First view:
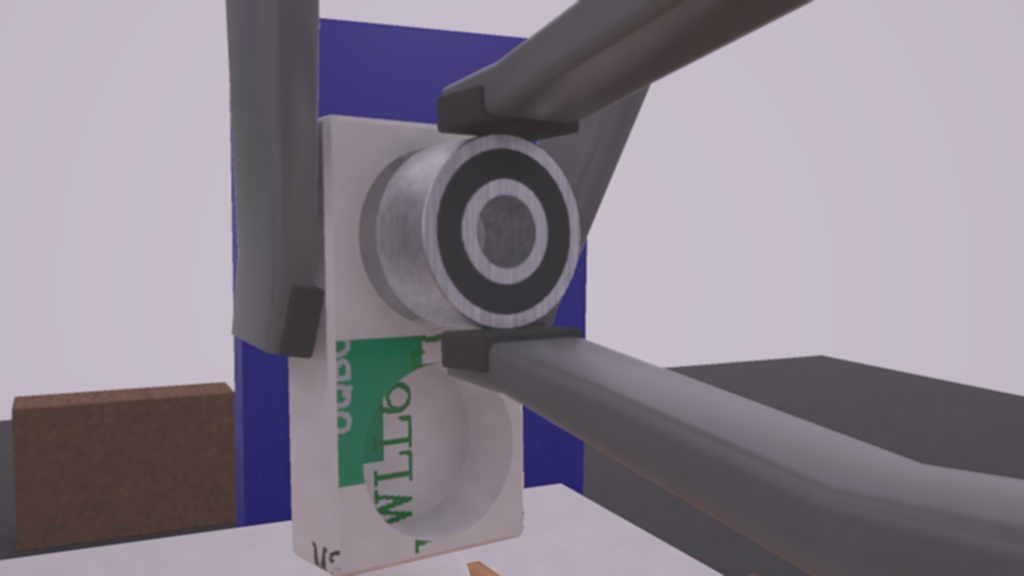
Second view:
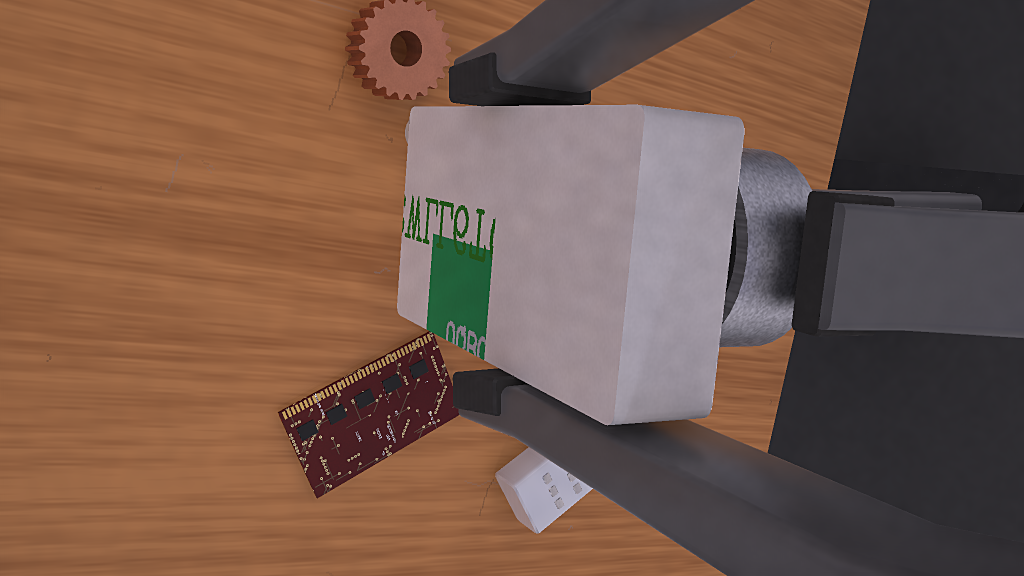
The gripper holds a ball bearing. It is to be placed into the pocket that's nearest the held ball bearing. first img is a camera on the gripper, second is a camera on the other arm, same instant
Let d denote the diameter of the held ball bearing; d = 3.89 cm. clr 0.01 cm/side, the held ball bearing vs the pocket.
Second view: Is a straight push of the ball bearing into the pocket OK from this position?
Yes. It's lined up and straight, so guide it straight in.
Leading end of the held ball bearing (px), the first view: [456, 235]
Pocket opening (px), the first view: [438, 237]
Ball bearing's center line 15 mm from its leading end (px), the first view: [498, 232]
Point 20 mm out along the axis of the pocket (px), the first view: [491, 233]
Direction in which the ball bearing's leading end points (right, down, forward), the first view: [-0.60, -0.01, 0.80]
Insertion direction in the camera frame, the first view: [-0.60, -0.01, 0.80]
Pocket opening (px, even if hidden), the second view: [645, 244]
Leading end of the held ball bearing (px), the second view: [677, 245]
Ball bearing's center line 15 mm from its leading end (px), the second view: [738, 247]
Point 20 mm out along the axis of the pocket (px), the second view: [728, 247]
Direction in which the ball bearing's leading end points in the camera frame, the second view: [-0.88, -0.01, -0.47]
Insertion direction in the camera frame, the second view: [-0.88, -0.01, -0.47]
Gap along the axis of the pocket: 7.4 mm
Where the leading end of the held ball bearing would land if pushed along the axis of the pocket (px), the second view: [645, 244]
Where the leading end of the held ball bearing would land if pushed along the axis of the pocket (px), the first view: [438, 236]
